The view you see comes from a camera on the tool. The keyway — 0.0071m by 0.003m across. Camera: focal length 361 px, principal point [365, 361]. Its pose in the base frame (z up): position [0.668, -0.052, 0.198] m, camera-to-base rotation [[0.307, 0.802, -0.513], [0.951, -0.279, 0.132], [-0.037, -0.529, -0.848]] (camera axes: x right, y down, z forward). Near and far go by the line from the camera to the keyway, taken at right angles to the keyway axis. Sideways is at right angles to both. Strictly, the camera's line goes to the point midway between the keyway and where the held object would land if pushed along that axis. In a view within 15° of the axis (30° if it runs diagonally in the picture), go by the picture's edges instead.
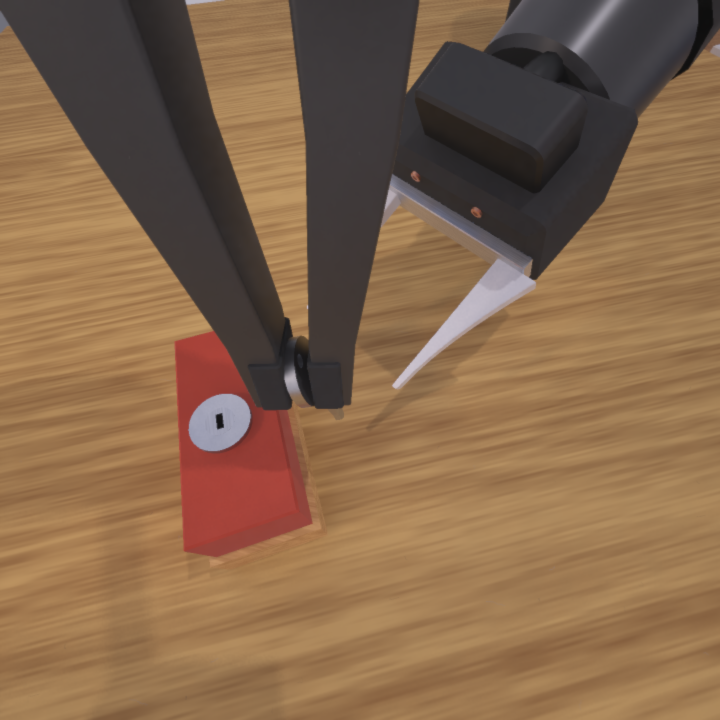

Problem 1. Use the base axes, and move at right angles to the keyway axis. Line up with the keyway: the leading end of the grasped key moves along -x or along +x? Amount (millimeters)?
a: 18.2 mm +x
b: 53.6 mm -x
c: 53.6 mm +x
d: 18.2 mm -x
d
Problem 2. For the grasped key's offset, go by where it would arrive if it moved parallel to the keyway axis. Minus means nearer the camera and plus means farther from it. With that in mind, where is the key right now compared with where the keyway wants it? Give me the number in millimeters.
-31.8 mm
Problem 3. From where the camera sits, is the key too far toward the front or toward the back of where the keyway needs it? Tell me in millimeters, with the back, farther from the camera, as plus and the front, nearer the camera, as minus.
-31.8 mm
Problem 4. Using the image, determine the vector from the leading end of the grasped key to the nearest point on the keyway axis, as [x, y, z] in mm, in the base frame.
[-18.2, -48.8, 0.0]
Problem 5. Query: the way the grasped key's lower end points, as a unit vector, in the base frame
[0.02, 0.21, -0.98]
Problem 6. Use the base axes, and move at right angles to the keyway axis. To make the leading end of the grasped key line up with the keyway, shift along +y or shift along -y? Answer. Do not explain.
-y
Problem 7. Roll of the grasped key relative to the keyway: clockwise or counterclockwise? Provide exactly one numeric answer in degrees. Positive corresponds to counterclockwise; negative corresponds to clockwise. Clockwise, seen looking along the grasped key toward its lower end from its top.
-15
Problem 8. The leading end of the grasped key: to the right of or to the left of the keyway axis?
Right
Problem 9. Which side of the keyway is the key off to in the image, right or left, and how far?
Right, 41.2 mm
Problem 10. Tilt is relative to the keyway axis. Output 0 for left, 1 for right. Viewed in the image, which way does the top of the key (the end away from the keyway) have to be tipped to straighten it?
1
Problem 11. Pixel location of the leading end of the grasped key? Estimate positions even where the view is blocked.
[341, 415]
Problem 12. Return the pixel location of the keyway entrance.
[219, 421]
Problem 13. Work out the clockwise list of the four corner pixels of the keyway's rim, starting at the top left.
[215, 414], [222, 412], [224, 427], [217, 429]
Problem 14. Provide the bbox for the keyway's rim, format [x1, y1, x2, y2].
[215, 412, 224, 429]
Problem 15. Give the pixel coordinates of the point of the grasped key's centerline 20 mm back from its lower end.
[323, 395]
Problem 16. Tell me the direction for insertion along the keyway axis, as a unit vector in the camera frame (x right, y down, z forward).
[0.04, 0.53, 0.85]
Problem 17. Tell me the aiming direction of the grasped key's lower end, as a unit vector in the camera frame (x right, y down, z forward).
[0.24, 0.48, 0.85]
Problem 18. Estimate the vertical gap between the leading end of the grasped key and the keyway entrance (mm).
9.3
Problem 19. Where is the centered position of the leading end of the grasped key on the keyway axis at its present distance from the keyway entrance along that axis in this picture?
[210, 412]
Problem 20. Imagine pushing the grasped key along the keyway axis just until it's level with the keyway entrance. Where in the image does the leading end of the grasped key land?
[343, 424]
